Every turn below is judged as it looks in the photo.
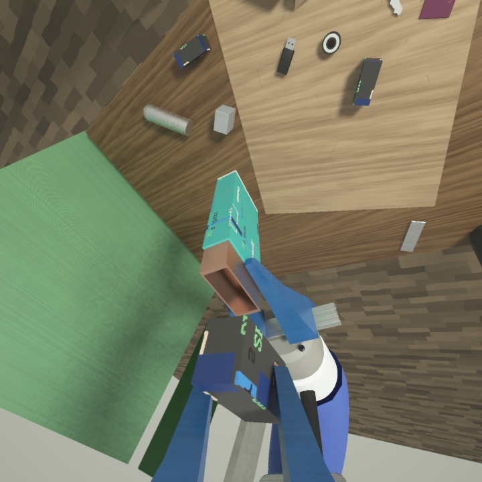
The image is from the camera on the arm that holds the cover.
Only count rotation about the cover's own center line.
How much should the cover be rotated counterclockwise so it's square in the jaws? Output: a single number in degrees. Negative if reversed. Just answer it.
-26
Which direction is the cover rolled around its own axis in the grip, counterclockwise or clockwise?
counterclockwise
